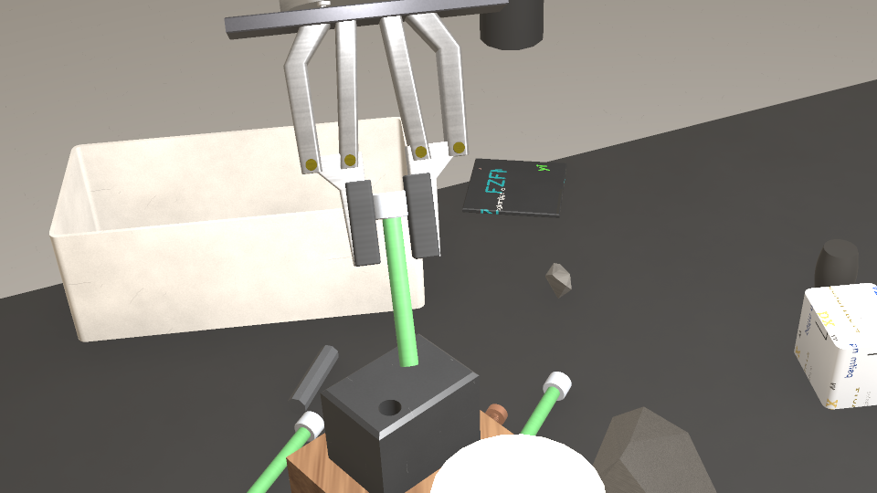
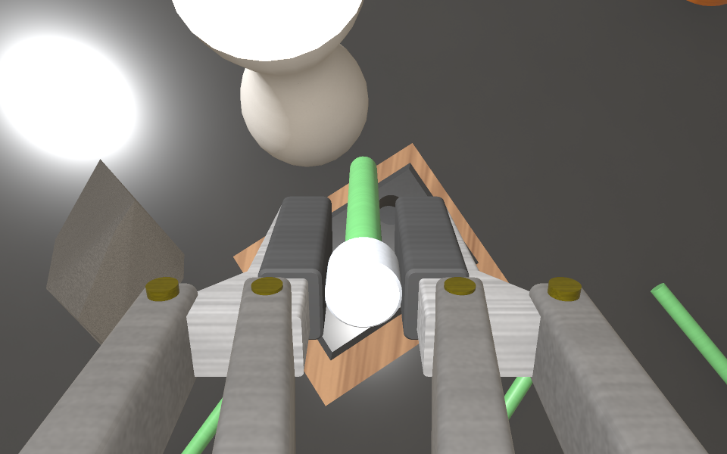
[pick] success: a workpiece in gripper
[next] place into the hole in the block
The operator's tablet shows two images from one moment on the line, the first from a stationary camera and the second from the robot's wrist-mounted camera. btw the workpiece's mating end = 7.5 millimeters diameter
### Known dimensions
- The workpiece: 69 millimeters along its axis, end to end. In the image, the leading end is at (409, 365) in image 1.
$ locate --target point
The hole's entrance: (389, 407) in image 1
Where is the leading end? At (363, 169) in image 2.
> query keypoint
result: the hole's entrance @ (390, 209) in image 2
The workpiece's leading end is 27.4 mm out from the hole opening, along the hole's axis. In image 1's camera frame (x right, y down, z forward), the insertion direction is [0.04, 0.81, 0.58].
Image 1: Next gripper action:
Swing the workpiece's upper end 3° right and 33° to the near side, pivoting on its leading end. Shift the workpiece 0.91 cm left and 0.54 cm to the far side. Then push it straight in.
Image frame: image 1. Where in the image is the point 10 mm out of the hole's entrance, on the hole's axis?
(388, 389)
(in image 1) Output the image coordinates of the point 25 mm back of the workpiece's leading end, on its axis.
(401, 302)
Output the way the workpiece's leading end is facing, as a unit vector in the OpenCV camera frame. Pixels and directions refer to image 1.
[0.12, 0.99, 0.05]
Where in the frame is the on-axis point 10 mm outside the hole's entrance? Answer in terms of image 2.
(392, 203)
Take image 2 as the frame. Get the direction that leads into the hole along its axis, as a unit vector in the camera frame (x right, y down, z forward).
[0.00, 0.16, 0.99]
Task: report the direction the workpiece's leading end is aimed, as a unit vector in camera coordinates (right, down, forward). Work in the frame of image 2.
[0.00, -0.40, 0.92]
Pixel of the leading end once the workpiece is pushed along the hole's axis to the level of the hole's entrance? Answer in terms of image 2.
(363, 191)
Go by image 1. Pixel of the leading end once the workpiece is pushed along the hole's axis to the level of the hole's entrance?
(412, 415)
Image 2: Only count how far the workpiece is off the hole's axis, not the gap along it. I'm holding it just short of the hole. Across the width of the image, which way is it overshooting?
To the left.
